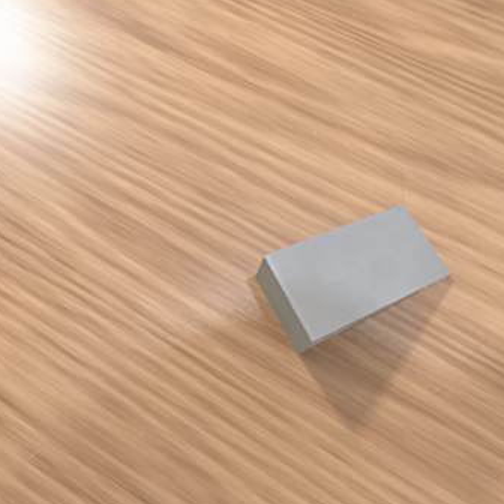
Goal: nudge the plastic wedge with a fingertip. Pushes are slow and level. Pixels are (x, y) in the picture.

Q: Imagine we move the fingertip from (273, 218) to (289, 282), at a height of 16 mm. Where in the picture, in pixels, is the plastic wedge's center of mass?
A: (337, 280)

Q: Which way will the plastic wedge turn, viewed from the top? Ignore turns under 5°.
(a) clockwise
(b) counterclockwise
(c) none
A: b
